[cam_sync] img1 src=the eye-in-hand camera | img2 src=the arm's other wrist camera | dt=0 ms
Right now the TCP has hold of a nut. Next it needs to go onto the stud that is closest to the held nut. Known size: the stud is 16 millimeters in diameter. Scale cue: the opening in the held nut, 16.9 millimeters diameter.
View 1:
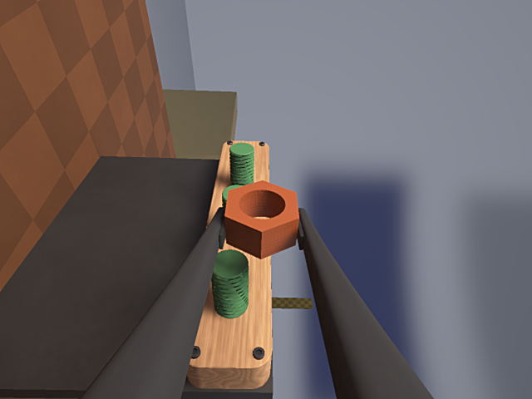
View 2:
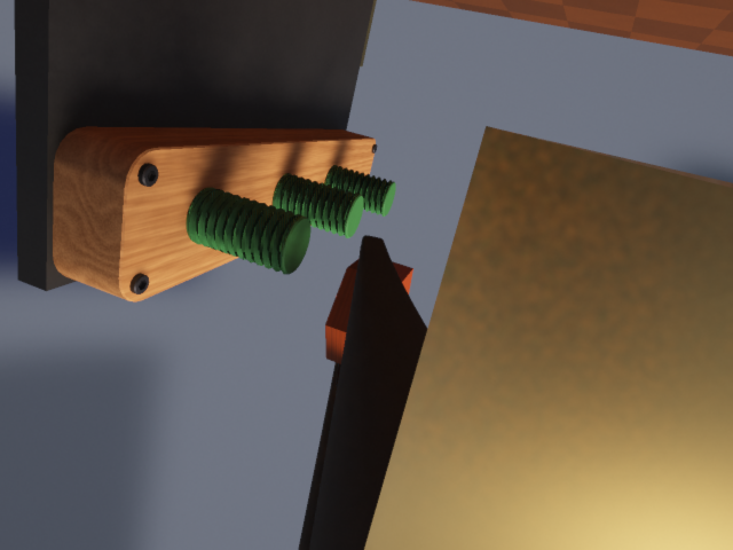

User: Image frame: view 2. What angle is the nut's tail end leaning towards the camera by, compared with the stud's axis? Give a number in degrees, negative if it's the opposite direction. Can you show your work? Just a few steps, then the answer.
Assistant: Leading end at x=345, y=304
10 mm back along its center line: x=381, y=317
If it were straight, that would be at x=381, y=317
The difference has a component of 0.0 px closer to the camera
At about 0.61 px/mm, that's 0.0 / 0.61 = 0.0 mm
Its tail end leans asin(0.0 / 10) = 0° that way
Answer: 0
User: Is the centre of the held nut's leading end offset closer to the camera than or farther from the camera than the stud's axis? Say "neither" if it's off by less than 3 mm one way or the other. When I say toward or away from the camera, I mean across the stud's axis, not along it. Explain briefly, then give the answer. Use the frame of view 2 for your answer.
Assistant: View 2: leading end at x=345, y=304, stud at x=298, y=246
View 1: leading end at x=261, y=231, stud at x=229, y=262
Let g be the gap along the axis, d the offset away from view 2's camera, and s the offset downward in view 2
s ≈ 10.3 mm
In view 2 it looks 16.4 mm out along the axis: 0.94 g + 0.35 d - 0.02 s = 16.4
In view 1 it looks 12.7 mm across the axis (right is positive): 0.48 d + 0.88 s = 12.7
Solving: g = 14.8 mm, d = 7.6 mm
Answer: Farther
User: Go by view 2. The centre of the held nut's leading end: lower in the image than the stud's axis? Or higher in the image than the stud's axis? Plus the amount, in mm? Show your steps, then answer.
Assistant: Leading end at x=345, y=304, stud at x=298, y=246
Gap along the axis ≈ 14.8 mm
Pushed straight on, it lands at x=294, y=286
Its miss has a component of 39.6 px down in the image
Scale that way ≈ 3.84 px/mm
Offset = 39.6 / 3.84 = 10.3 mm
Answer: 10.3 mm lower
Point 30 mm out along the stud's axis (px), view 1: x=226, y=204
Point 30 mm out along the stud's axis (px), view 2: x=410, y=283
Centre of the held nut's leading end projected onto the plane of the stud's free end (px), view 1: x=260, y=257
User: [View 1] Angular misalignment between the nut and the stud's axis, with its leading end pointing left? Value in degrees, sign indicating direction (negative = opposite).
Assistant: 0
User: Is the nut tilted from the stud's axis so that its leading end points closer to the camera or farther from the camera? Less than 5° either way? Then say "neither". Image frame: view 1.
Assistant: neither
